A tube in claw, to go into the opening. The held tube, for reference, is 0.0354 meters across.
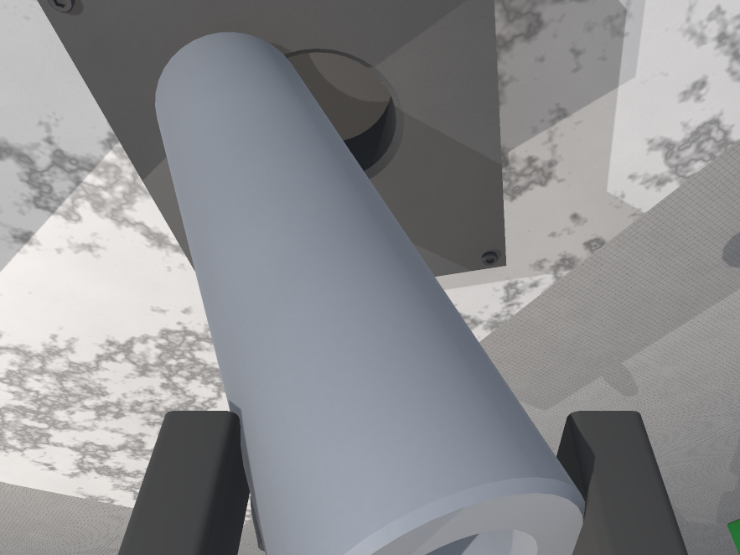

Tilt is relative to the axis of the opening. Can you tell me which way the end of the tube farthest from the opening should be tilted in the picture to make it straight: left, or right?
Left
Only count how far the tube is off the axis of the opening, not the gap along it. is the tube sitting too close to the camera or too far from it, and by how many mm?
too close to the camera, 7.4 mm
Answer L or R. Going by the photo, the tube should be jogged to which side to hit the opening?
R
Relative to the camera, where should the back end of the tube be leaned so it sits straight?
Away from the camera
